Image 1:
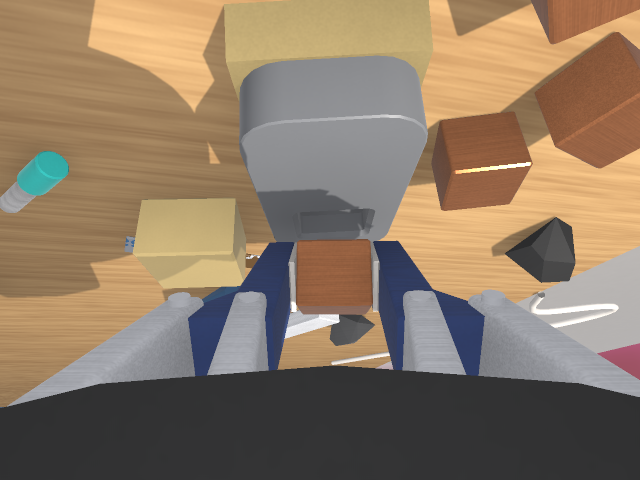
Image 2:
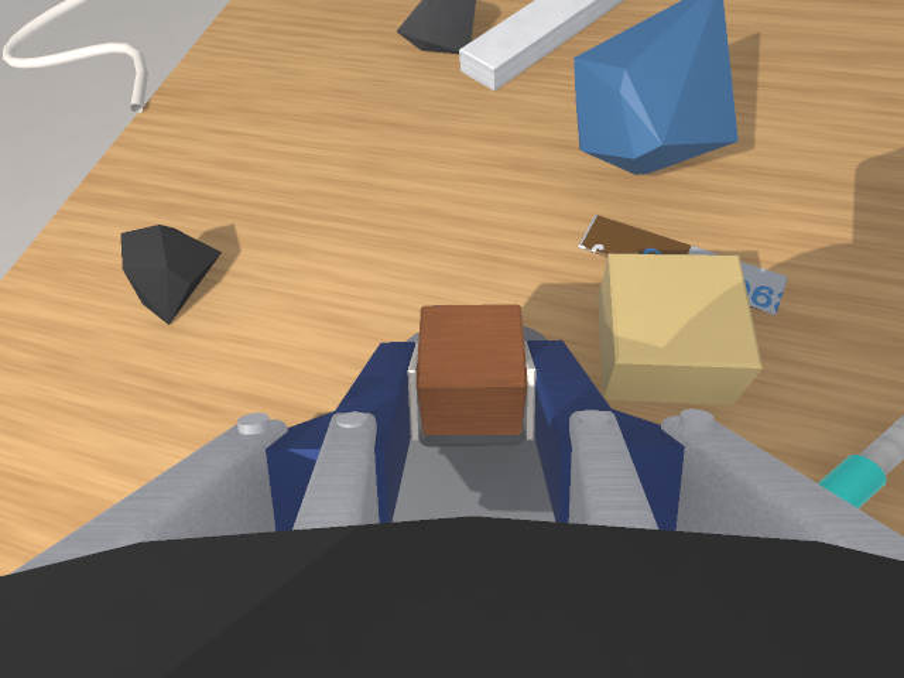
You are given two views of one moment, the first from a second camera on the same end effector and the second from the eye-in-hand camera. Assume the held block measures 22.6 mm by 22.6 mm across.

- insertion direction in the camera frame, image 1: [-0.05, -0.95, 0.31]
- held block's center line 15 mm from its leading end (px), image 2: (471, 356)
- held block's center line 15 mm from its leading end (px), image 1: (334, 294)
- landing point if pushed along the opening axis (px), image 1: (331, 219)
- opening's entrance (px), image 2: (471, 399)
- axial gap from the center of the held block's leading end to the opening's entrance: 0.010 m
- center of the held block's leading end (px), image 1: (333, 249)
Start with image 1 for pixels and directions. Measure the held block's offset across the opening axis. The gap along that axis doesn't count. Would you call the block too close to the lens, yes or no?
Yes
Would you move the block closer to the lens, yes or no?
No
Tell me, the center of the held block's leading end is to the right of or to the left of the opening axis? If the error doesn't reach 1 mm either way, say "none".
none
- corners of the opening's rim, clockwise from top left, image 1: (296, 214), (370, 210), (364, 234), (301, 237)
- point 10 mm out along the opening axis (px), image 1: (335, 252)
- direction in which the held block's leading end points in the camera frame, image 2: [0.03, 0.64, 0.77]
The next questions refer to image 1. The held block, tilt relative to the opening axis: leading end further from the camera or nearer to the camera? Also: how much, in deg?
1 degree nearer
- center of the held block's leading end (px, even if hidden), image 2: (471, 395)
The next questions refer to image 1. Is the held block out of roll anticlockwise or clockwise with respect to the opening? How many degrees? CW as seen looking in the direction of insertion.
1 degree anticlockwise
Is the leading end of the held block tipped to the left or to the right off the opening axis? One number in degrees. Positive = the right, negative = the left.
3
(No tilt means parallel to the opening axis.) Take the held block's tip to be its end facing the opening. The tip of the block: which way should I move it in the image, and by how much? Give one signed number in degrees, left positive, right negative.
3°
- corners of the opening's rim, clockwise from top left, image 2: (428, 363), (516, 360), (520, 439), (423, 440)
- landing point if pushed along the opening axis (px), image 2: (474, 417)
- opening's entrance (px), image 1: (333, 225)
